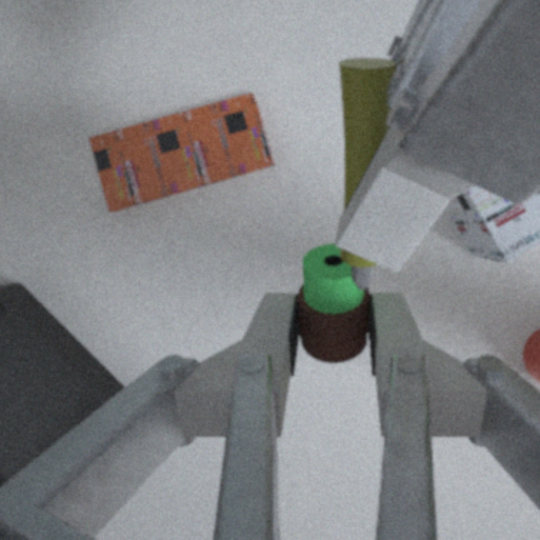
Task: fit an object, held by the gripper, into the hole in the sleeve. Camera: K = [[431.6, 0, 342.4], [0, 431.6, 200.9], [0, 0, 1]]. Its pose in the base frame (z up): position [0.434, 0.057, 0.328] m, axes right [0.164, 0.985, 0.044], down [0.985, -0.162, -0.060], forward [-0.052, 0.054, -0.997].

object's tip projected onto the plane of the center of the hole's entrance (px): (361, 292)
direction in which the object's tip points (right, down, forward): [0.00, 0.88, 0.48]
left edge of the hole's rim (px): (323, 260)
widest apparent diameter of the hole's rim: 20 px
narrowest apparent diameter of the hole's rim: 11 px
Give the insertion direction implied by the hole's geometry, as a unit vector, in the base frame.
[0.85, -0.12, -0.51]
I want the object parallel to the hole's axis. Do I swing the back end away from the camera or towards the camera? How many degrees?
away, 1°
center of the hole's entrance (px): (333, 260)
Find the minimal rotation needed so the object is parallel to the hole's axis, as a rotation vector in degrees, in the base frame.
[0, -1, 0]
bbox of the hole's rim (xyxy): [323, 254, 343, 266]
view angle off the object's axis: 50°
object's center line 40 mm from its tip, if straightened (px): (366, 95)
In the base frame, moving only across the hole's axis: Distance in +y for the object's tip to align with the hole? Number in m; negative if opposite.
-0.0046
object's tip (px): (361, 287)
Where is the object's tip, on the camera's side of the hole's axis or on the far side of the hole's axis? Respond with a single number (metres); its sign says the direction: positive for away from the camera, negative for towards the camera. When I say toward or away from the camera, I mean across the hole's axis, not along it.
-0.0113
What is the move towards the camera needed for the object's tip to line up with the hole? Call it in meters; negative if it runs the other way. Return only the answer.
-0.0113
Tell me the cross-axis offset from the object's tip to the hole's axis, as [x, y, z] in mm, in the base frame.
[-6.7, -4.6, -10.0]
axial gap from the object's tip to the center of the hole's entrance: 0.0012 m
